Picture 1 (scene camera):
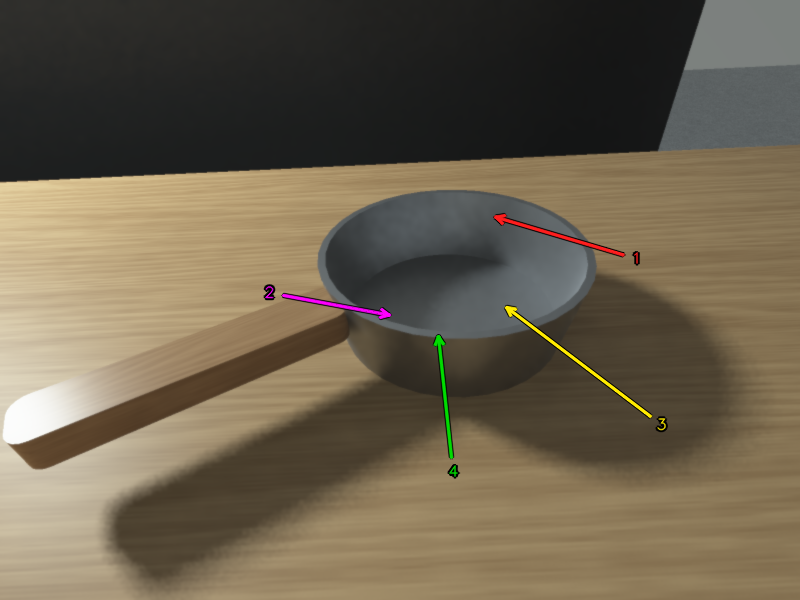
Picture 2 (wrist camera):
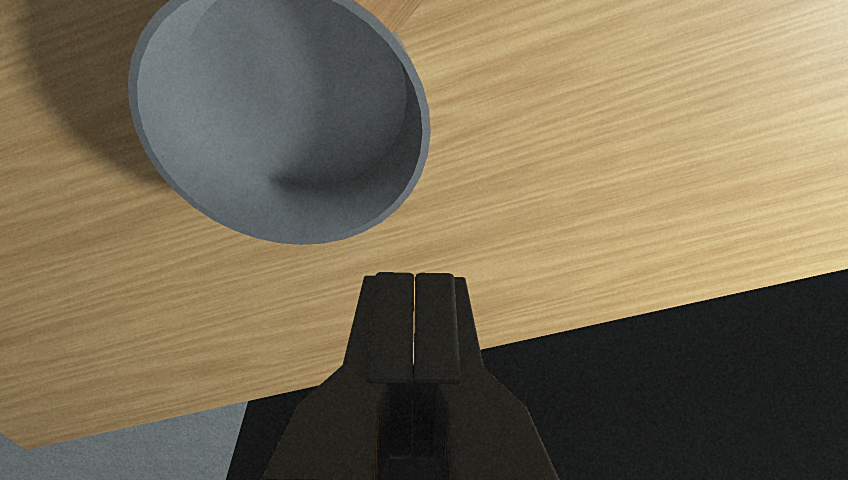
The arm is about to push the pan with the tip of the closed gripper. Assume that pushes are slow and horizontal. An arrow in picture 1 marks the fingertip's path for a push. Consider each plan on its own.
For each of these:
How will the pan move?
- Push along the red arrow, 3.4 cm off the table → It slides, and turns counterclockwise by about 35° (seen from above).
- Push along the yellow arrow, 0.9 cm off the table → It slides, and turns counterclockwise by about 25° (seen from above).
